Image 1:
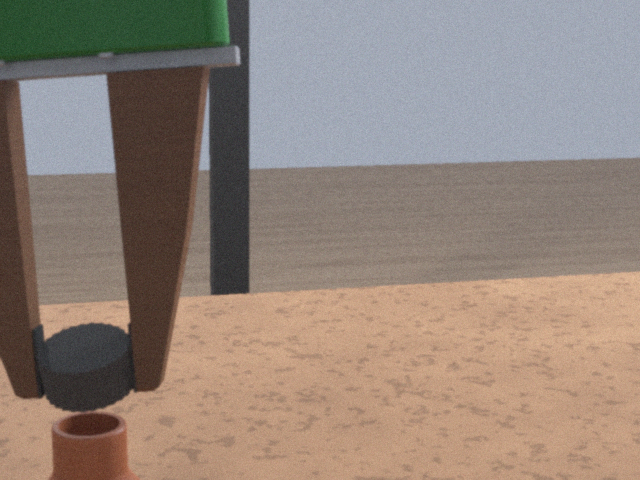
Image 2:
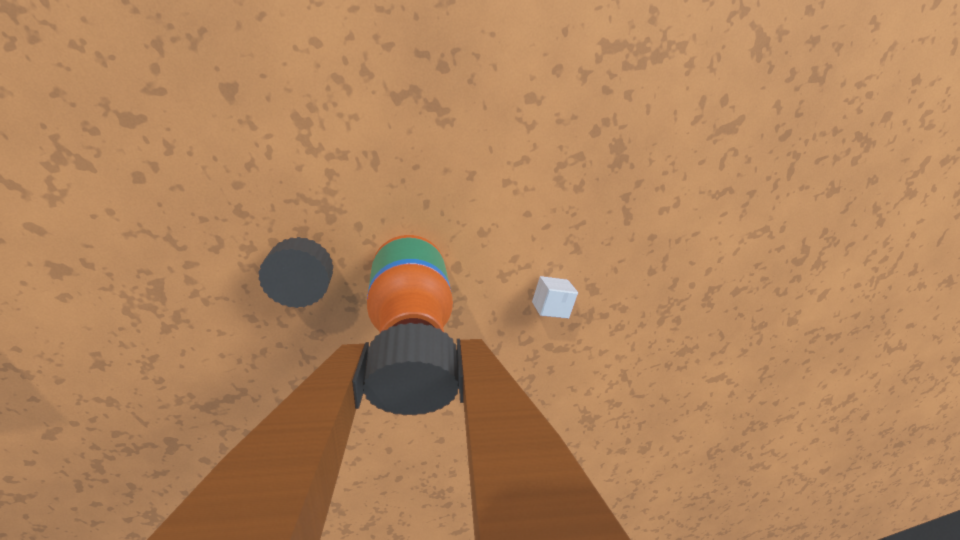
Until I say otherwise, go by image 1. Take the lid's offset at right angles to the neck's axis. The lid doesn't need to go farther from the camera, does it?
No, it doesn't.
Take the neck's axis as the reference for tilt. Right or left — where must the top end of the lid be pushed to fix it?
It must be pushed to the right.
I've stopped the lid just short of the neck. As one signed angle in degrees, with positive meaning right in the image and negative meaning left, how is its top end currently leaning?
-7.9°
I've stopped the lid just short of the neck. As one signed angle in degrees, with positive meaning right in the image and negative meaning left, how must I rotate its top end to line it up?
7.9°
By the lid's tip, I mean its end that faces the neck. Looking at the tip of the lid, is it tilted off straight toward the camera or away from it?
Away
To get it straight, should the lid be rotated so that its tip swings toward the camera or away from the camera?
Toward the camera
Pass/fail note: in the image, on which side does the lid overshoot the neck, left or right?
Right
